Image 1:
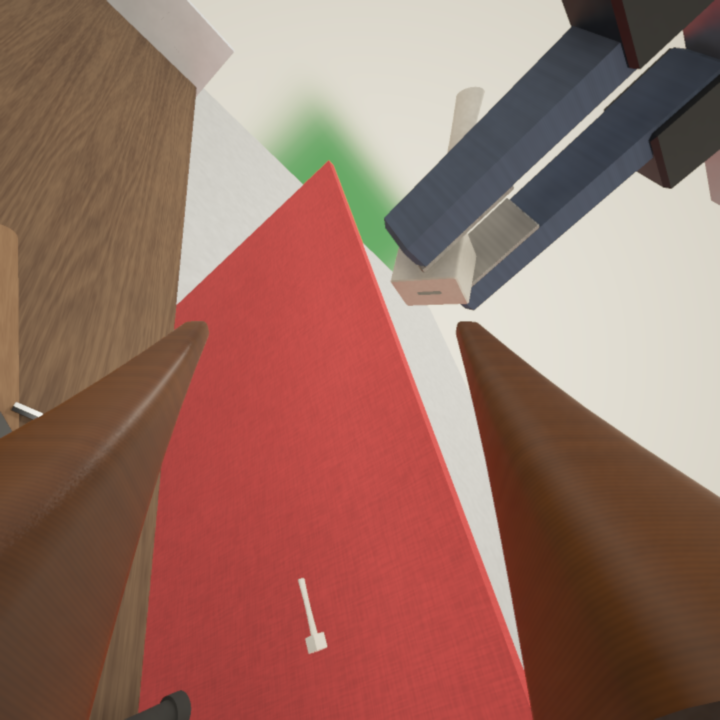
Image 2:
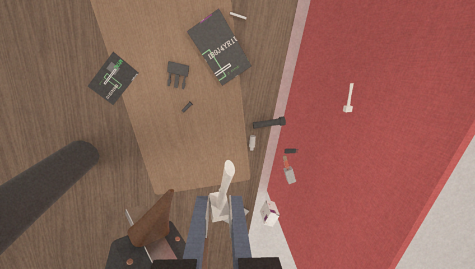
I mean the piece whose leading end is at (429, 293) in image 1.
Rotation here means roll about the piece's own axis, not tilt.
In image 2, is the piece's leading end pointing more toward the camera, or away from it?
Away

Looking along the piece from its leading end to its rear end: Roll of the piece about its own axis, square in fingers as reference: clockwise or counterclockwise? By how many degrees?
Clockwise, 12°
